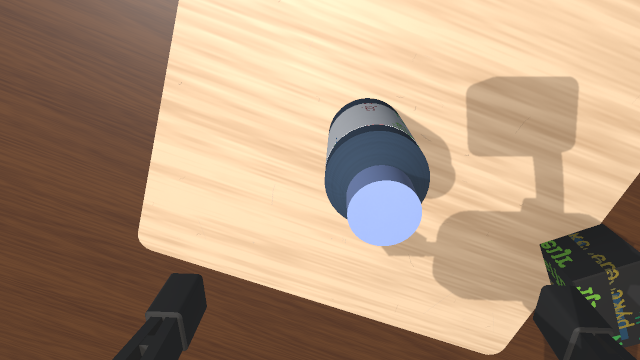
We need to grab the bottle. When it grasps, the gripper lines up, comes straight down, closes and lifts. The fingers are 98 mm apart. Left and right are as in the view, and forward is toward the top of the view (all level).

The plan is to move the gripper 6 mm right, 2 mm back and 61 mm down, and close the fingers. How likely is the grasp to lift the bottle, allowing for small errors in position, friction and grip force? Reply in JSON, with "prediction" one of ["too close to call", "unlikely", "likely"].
{"prediction": "too close to call"}

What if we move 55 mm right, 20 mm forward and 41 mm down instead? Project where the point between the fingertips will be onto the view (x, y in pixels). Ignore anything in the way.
(510, 183)

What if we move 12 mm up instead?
(370, 326)

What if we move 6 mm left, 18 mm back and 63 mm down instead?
(344, 234)

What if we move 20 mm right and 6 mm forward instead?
(439, 281)

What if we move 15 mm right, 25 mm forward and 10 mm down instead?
(421, 206)

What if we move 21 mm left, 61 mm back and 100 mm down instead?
(316, 262)

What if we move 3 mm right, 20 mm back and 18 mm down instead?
(370, 305)
